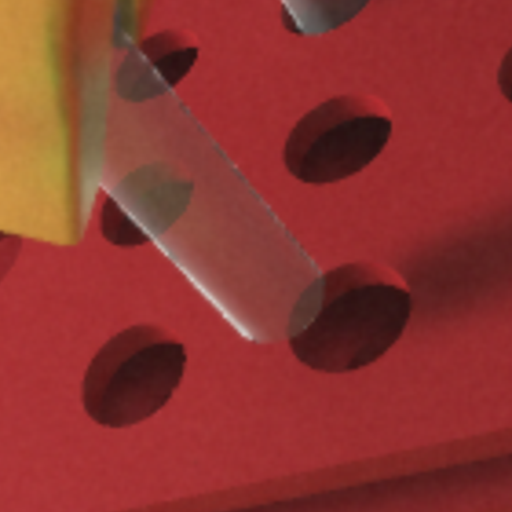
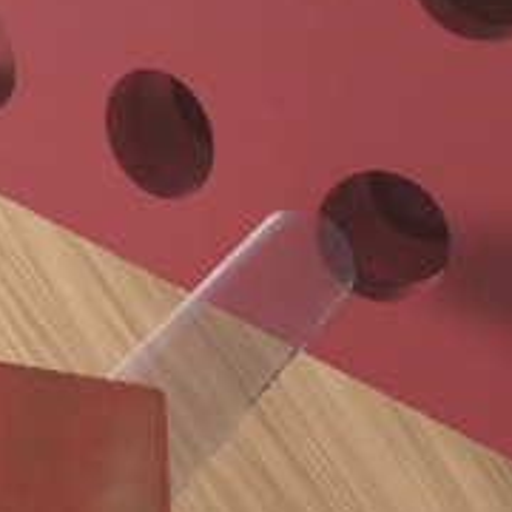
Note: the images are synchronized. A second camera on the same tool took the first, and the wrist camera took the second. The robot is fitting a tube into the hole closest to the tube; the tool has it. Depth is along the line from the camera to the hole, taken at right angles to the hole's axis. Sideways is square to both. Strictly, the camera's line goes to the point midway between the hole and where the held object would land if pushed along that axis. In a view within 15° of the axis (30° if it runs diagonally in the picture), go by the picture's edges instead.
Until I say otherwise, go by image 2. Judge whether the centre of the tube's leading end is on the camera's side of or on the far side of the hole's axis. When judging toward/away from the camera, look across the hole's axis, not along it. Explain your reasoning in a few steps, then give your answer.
Image 2: leading end at (307, 256), hole at (379, 240)
Image 1: leading end at (281, 301), hole at (347, 315)
Let g be the gap along the axis, d the offset away from image 2's camera, and s the offset to the right in image 2
s ≈ -4.6 mm
In image 2 it looks 5.9 mm out along the axis: 0.56 g + 0.83 d + 0.03 s = 5.9
In image 1 it looks 5.7 mm out along the axis: 0.67 g - 0.52 d - 0.54 s = 5.7
Solving: g = 6.9 mm, d = 2.6 mm
Final answer: far side
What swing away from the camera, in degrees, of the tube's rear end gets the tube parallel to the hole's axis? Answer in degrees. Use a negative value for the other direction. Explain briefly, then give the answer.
Leading end at (307, 256)
20 mm back along its center line: (209, 363)
If it were straight, that would be at (212, 356)
The difference has a component of 7.8 px away from the camera
At about 7.27 px/mm, that's 7.8 / 7.27 = 1.1 mm
Its rear end leans asin(1.1 / 20) = 3° that way, so its leading end points towards the camera
Final answer: -3
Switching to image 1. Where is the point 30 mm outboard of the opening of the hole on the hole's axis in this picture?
(229, 159)
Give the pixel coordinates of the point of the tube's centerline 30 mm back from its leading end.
(149, 152)
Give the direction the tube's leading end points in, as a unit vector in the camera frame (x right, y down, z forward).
[0.56, 0.57, 0.60]
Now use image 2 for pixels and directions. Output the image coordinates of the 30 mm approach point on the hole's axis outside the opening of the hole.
(246, 393)
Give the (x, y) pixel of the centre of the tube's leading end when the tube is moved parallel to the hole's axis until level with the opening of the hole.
(334, 227)
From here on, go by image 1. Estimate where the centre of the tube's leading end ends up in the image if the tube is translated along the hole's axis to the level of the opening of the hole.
(306, 333)
